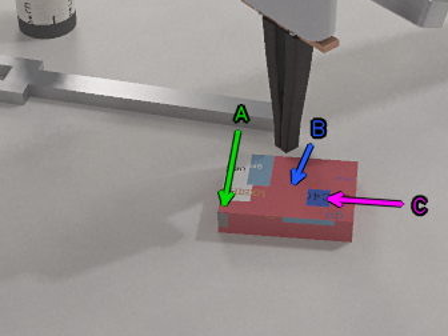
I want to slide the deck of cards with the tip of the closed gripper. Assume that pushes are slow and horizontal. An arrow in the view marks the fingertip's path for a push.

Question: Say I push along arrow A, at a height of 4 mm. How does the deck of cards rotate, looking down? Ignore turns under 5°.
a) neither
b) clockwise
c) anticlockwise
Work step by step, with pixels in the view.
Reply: The push goes from (238, 131) to (224, 203).
In the view, it goes mostly down.
The center of mass is at (289, 196). Projected to the push's height, it's at (289, 201).
The push's line passes left of the center of mass.
Pushing down, left of the center of mass, turns it counterclockwise.
Answer: c
